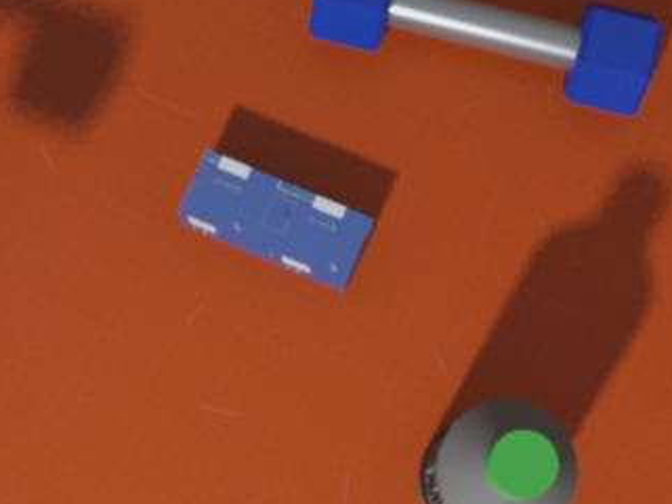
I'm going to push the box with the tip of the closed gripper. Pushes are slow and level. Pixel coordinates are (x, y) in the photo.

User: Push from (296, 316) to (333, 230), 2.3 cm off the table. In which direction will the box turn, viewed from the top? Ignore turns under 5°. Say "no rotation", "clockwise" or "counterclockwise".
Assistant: counterclockwise
